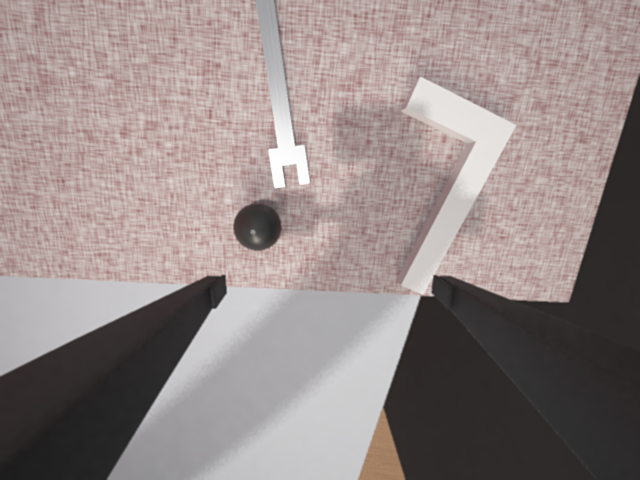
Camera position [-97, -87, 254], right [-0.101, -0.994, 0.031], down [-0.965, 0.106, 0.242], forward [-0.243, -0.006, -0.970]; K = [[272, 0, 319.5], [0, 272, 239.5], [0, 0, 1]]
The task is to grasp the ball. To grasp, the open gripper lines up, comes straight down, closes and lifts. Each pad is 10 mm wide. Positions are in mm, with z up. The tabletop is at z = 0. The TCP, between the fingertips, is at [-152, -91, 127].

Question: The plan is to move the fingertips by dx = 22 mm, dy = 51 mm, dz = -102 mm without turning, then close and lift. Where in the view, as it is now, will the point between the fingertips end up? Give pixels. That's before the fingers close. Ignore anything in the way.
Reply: [260, 218]

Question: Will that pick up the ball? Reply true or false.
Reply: true

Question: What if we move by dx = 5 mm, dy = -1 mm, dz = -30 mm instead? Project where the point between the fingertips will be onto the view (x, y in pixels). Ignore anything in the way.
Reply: [328, 256]

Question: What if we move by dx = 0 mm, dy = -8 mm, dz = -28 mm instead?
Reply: [340, 263]

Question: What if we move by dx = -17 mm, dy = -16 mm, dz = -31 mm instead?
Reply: [355, 286]

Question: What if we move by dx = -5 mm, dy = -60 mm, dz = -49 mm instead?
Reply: [413, 252]
